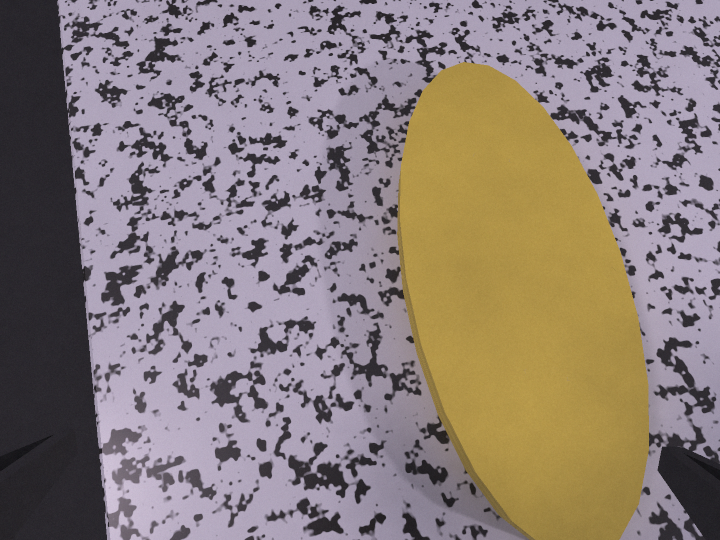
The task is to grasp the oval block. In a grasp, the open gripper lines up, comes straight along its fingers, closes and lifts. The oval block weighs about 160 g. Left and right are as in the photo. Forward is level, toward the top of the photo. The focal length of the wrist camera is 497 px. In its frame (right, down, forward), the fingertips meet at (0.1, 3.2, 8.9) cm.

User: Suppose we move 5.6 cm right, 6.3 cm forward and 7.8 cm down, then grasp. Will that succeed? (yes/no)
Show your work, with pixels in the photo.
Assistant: Open fingertips: (375, 267) and (659, 273)
Their height above the table: 1.2 cm
Way in: clear.
The fingers overlap it by 0.6 cm from their tips.
Width at the pads: 7.9 cm
Once gripped, the pads press on it about 5° from head-on.
Weight: about 160 g
Center of mass: (508, 272)
The pads can hold that.
Answer: yes

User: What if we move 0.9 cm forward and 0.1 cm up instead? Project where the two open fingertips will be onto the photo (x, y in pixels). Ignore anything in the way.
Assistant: (81, 390) and (653, 406)
